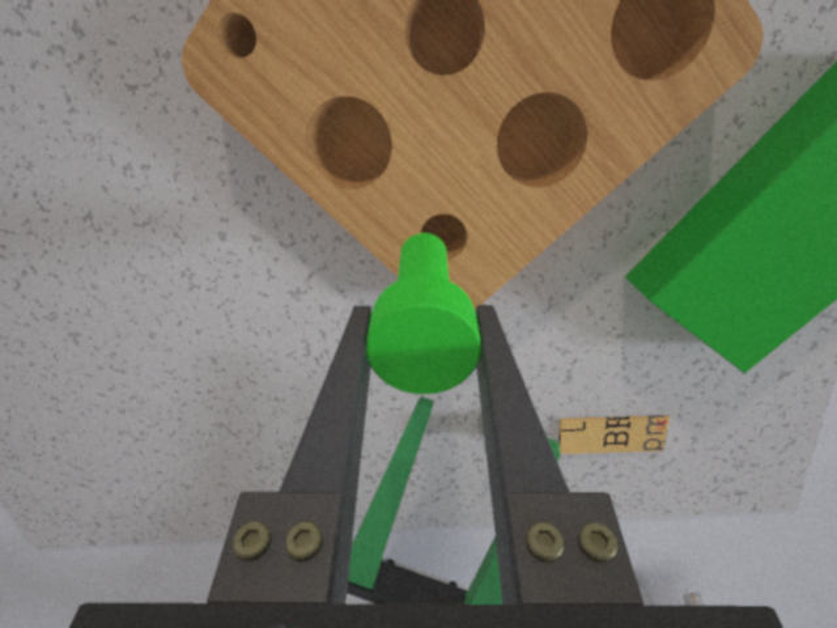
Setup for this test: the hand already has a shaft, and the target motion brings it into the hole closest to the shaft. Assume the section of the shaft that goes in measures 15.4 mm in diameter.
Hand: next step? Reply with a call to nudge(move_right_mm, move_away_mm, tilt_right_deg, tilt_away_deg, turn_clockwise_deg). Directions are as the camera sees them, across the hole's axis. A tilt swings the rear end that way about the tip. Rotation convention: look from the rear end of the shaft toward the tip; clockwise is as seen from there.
nudge(6.6, -1.3, -2, -8, 0)
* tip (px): (423, 254)
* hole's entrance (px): (443, 237)
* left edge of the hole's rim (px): (419, 236)
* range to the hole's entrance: 16.9 cm
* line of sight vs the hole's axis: 16°
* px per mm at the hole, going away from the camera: 2.7
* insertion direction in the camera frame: [0.05, -0.43, 0.90]
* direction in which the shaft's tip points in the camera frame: [0.01, -0.55, 0.84]
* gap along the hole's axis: 17.6 mm
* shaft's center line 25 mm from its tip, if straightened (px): (420, 282)
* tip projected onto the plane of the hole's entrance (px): (425, 239)
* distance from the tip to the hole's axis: 6.8 mm
